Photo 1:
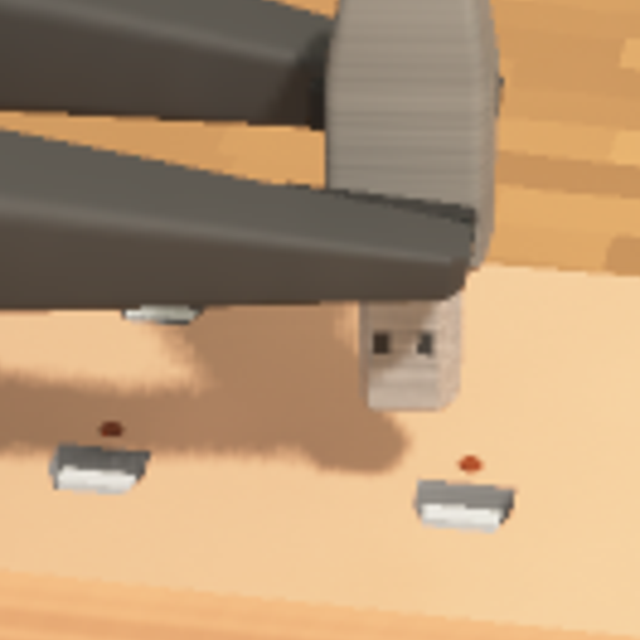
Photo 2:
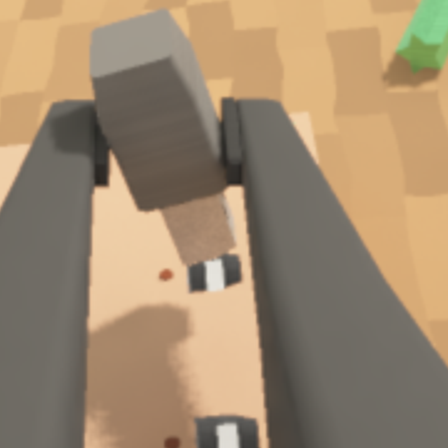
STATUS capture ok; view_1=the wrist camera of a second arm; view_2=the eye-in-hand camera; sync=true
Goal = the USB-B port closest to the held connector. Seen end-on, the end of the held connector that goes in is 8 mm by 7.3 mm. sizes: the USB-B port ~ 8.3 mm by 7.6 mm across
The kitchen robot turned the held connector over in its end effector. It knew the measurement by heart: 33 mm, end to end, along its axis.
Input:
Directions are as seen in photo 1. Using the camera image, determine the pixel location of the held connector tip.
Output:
(408, 398)
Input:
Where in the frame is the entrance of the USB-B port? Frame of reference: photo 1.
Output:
(462, 506)
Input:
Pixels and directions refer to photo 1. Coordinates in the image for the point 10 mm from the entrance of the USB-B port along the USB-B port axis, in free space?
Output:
(472, 400)
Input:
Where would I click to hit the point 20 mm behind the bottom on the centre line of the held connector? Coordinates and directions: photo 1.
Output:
(411, 151)
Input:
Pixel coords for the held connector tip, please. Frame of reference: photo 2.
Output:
(209, 239)
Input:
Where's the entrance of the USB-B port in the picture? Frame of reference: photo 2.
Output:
(214, 271)
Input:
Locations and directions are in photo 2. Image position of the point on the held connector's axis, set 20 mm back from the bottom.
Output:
(163, 125)
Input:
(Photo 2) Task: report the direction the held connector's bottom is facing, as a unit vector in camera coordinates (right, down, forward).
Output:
[0.32, 0.74, 0.59]
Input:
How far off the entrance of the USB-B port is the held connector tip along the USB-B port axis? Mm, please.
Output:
10 mm
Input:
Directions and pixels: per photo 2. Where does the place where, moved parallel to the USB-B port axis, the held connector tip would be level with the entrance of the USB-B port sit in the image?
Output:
(216, 295)
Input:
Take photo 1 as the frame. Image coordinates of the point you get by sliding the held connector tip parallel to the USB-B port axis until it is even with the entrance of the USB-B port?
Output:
(401, 500)
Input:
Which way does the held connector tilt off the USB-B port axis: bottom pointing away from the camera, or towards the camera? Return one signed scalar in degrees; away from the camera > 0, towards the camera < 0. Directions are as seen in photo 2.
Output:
4
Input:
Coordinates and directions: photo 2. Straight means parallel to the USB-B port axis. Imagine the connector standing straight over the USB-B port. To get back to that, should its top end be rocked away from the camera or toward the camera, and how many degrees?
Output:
Away from the camera, 4 degrees.
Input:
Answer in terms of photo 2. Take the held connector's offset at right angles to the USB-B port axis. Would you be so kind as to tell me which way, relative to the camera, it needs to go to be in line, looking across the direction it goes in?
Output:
Away from the camera
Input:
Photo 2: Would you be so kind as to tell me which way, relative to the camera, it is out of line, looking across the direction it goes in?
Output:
Toward the camera
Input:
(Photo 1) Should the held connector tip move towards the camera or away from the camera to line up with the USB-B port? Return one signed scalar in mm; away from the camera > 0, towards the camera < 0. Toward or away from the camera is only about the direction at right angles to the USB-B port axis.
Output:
0
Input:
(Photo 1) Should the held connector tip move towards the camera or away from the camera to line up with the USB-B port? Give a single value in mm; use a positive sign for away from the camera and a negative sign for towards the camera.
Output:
0
